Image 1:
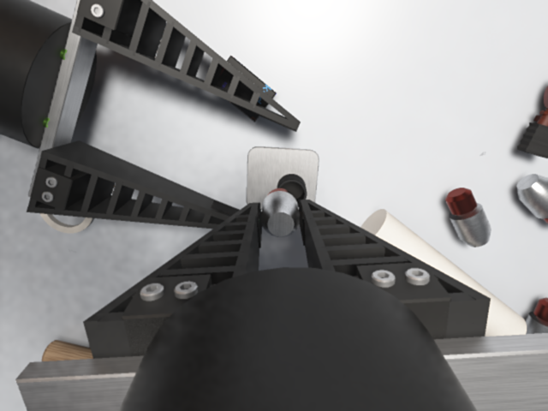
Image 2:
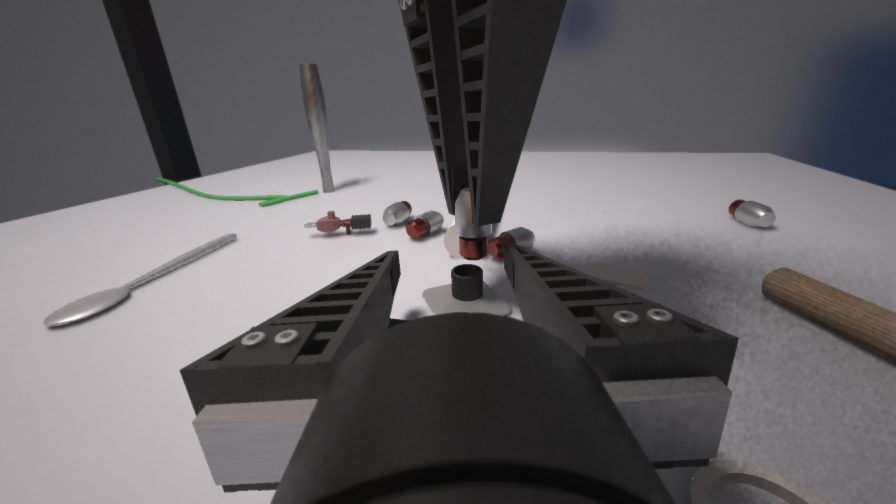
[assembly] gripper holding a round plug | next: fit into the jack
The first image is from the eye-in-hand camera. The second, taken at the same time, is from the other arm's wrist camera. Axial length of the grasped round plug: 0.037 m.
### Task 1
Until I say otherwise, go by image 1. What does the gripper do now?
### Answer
Tilt the round plug's back end 2.5° to the left, pivoting on its leading end. Shift the round plug 7.0 mm to the right and 0.6 mm nearer to the camera. Then slide it straight in.
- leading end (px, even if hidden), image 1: [279, 200]
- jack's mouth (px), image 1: [291, 194]
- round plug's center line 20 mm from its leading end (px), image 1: [280, 212]
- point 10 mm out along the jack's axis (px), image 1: [291, 198]
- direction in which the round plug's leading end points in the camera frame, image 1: [-0.01, -0.33, 0.94]
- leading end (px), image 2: [473, 257]
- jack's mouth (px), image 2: [467, 270]
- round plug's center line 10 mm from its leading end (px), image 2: [473, 239]
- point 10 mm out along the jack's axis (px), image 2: [466, 254]
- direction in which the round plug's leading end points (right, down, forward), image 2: [0.02, 0.94, 0.34]
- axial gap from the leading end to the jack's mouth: 11.1 mm
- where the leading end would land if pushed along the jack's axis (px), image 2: [473, 275]
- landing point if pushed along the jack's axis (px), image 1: [279, 194]

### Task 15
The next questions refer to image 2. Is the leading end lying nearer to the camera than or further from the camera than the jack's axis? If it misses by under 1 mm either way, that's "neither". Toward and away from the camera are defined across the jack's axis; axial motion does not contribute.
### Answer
nearer

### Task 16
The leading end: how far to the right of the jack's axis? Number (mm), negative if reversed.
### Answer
+3.6

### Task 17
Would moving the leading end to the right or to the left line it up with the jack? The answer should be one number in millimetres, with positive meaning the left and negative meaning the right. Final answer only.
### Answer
+3.6
